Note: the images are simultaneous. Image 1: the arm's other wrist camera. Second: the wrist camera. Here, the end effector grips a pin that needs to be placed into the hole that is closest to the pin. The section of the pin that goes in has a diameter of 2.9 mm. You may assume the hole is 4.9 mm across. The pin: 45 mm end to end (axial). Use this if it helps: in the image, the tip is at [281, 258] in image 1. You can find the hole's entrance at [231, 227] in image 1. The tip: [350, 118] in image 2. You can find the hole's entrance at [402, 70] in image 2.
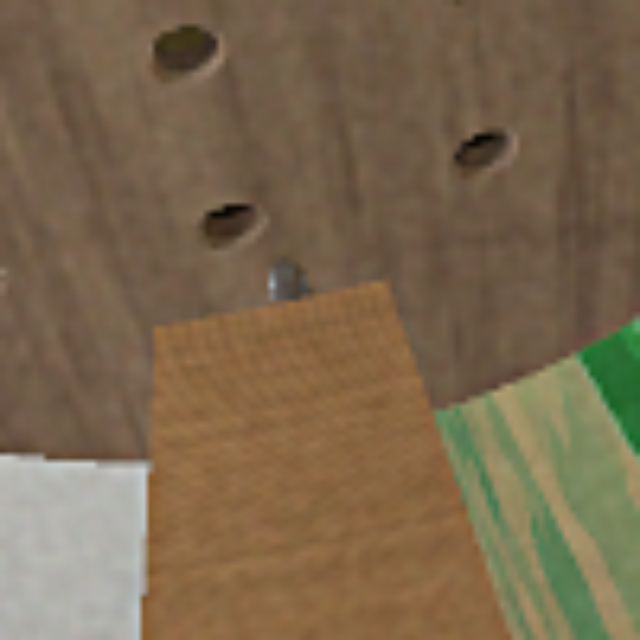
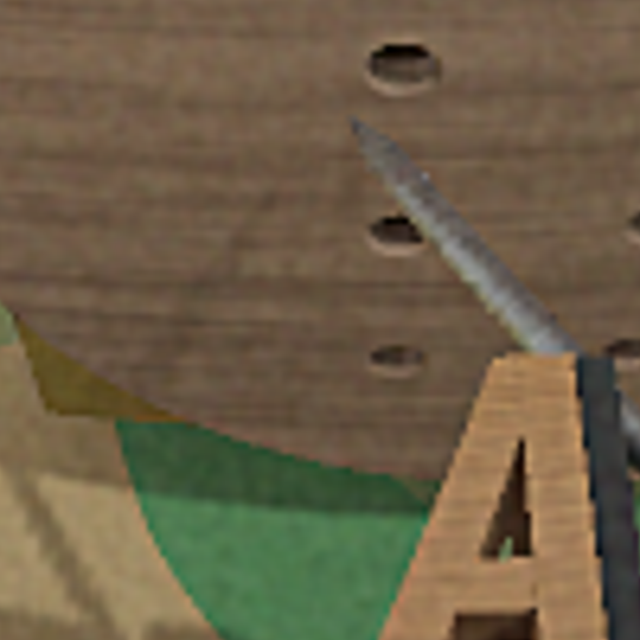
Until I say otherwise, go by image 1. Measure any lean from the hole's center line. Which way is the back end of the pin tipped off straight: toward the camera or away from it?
The back end is tipped toward the camera.
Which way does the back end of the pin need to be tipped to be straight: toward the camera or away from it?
The back end needs to be tipped away from the camera.
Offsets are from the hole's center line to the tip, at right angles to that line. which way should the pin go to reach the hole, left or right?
left
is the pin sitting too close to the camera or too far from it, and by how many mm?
too far from the camera, 3.8 mm
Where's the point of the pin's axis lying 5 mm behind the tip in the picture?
[287, 279]
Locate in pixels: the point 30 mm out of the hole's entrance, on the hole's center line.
[303, 531]
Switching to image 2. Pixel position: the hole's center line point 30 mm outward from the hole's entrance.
[407, 423]
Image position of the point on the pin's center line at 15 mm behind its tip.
[466, 253]
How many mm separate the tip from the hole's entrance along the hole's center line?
1.9 mm
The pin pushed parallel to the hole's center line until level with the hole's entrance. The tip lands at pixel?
[351, 99]
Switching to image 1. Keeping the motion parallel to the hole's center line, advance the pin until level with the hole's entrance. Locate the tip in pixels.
[277, 242]
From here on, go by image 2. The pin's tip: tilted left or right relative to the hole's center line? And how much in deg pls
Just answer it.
32.2 deg left
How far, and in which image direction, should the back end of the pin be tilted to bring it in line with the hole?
32.2° to the left
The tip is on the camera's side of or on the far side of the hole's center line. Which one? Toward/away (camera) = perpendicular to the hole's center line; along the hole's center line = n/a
Far side
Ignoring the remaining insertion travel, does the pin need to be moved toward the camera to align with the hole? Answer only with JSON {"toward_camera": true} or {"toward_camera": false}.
{"toward_camera": true}
